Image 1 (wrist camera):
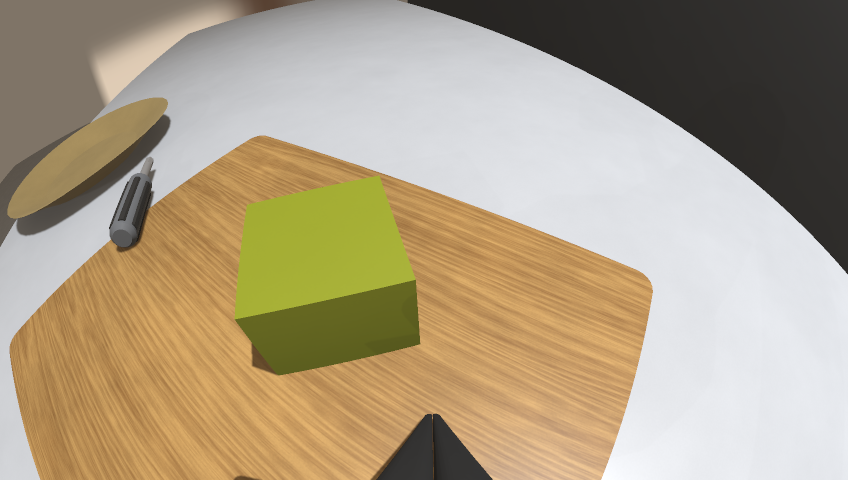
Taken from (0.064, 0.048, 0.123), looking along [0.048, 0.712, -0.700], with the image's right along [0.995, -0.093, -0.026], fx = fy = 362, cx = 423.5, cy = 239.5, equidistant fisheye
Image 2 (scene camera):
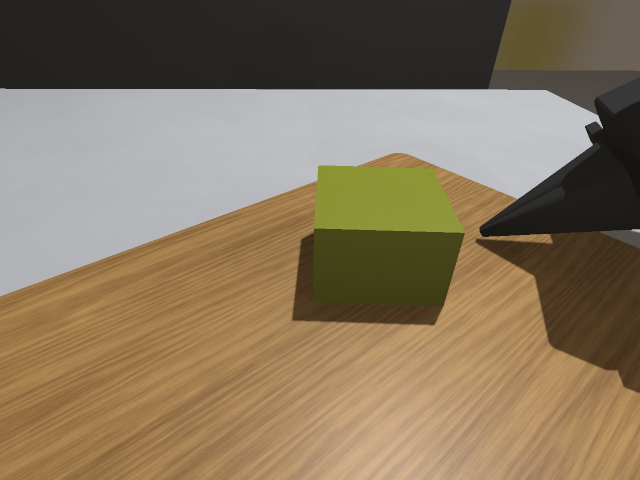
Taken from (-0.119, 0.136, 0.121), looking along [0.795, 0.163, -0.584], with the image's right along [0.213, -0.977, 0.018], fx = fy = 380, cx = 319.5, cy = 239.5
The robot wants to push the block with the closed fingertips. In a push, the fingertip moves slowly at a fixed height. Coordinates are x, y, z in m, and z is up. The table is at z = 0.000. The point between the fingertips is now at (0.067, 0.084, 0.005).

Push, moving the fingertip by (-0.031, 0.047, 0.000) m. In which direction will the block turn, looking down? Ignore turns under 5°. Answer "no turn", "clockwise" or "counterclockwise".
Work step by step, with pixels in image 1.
The push goes from (432, 418) to (343, 309).
In image 1, it goes mostly up.
The center of mass is at (327, 273). Projected to the push's height, it's at (335, 295).
The push's line passes through the center of mass.
Pushing up, through the center of mass, slides it with almost no turn.
Answer: no turn

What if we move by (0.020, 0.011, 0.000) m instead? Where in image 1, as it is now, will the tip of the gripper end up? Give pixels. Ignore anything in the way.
(486, 381)

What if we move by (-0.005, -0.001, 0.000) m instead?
(417, 422)

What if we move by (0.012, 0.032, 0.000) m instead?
(455, 333)
